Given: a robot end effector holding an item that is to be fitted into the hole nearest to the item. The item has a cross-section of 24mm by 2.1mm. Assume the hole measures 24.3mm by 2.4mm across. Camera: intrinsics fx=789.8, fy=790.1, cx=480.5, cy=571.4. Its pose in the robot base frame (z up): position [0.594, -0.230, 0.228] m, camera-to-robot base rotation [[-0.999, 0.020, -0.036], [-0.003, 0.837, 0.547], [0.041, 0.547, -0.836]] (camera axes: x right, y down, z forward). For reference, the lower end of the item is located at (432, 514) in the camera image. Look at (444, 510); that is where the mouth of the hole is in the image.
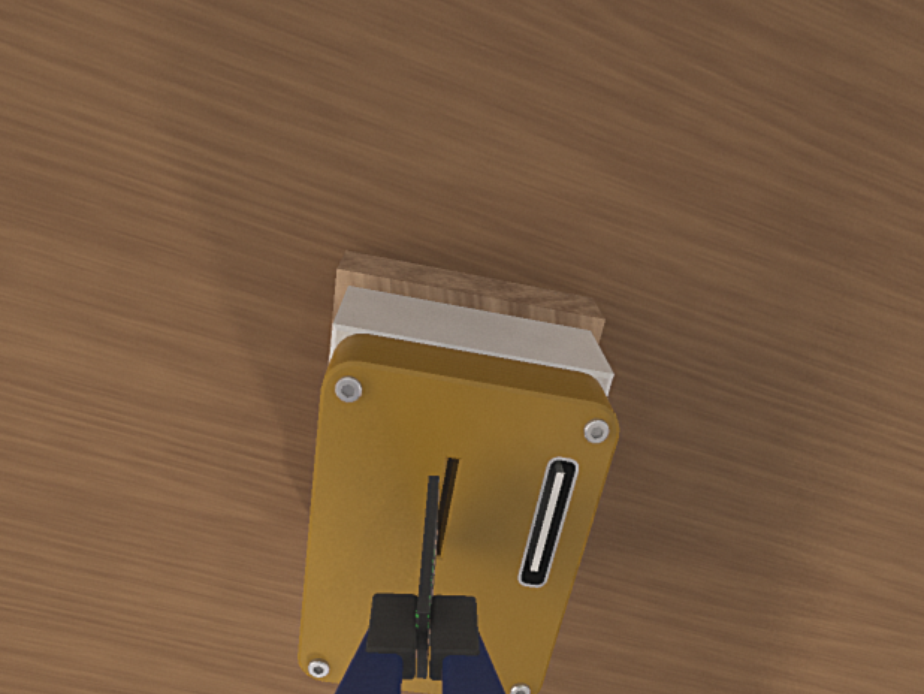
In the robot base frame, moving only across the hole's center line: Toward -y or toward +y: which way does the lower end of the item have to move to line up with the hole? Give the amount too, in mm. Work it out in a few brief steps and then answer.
Move to the right ≈ 2.4 mm, along [-1.00, 0.03, 0.00]
Move away from the viewer ≈ 3.1 mm, along [0.03, 1.00, 0.00]
y: 2.4 × 0.03 + 3.1 × 1.0 = 3.2 mm
Final answer: +y, 3.2 mm

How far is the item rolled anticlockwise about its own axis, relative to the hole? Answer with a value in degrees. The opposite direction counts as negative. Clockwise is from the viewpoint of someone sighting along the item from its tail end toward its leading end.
+7

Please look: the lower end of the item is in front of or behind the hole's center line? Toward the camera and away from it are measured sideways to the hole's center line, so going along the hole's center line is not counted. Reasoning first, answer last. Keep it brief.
Leading end at (432, 514), hole at (444, 510)
Gap along the axis ≈ 7.6 mm
Pushed straight in, it lands at (433, 497)
Its miss has a component of 12.6 px toward the viewer
Scale that way ≈ 4.08 px/mm
Offset = 12.6 / 4.08 = 3.1 mm
Final answer: in front

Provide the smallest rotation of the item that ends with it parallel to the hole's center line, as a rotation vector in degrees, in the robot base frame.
[21, -4, 0]

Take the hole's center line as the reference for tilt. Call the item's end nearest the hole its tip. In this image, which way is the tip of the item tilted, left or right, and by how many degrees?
Right, 3 degrees

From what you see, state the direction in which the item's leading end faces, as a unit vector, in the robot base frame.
[-0.06, -0.36, -0.93]

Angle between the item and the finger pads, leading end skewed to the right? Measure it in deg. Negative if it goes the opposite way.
+2

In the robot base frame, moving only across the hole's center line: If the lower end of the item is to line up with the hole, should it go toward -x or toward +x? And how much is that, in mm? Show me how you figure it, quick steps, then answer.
Move to the right ≈ 2.4 mm, along [-1.00, 0.03, 0.00]
Move away from the viewer ≈ 3.1 mm, along [0.03, 1.00, 0.00]
x: 2.4 × -1.0 + 3.1 × 0.03 = -2.3 mm
Final answer: -x, 2.3 mm

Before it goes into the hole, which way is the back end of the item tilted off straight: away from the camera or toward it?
The back end is tilted 21° away from the camera.

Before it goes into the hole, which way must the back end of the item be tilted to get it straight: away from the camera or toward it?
The back end must be tilted 21° toward the camera.
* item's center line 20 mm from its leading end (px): (426, 594)
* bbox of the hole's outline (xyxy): [429, 458, 459, 557]
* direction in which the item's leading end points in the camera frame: [0.03, -0.81, 0.59]
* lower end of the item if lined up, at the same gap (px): (444, 527)
